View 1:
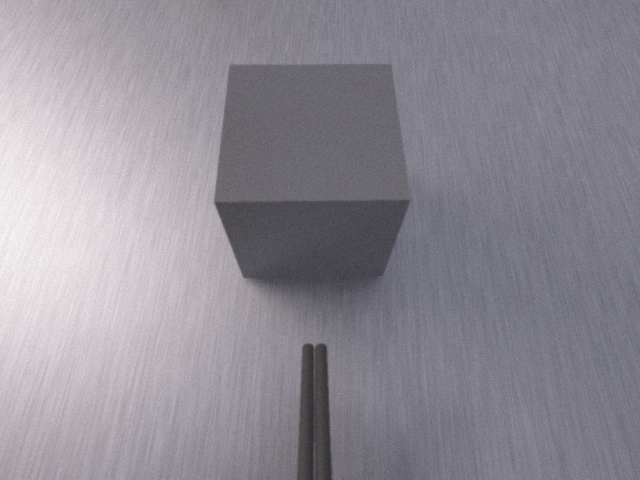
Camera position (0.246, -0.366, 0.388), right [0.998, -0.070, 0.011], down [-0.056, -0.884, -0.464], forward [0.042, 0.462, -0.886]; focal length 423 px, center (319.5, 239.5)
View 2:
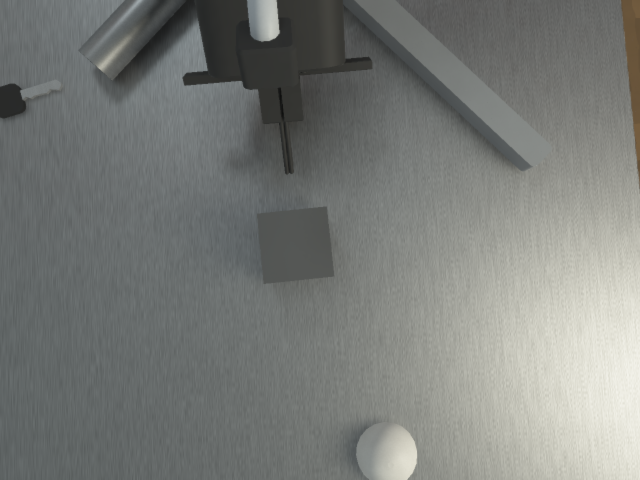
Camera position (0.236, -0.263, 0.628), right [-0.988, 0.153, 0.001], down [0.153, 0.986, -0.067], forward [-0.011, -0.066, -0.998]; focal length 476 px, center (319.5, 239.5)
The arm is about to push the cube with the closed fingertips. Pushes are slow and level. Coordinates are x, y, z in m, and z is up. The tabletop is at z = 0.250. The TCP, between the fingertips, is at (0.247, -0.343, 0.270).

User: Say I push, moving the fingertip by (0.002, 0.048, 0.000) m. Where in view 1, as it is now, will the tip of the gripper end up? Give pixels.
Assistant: (312, 214)

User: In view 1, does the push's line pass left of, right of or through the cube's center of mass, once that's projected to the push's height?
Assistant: Through it

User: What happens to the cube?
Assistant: It slides along with almost no turn.
